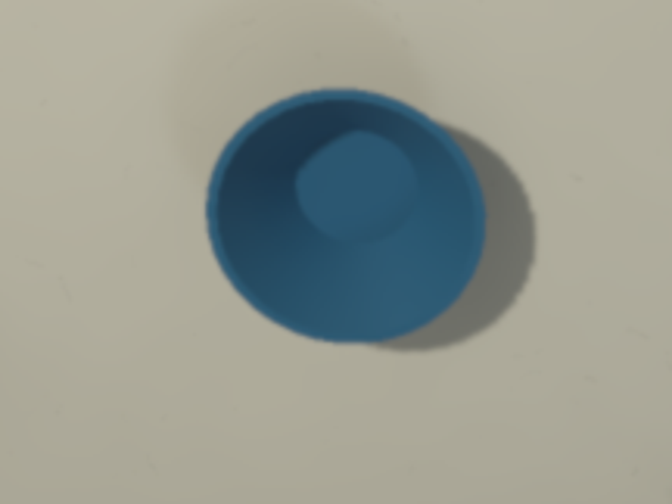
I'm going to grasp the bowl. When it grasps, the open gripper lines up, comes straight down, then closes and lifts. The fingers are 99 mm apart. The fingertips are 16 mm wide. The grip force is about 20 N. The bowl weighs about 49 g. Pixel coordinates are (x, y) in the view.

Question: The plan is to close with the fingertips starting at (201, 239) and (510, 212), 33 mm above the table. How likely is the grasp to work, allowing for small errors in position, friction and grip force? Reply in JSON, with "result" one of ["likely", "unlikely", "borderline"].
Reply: {"result": "borderline"}
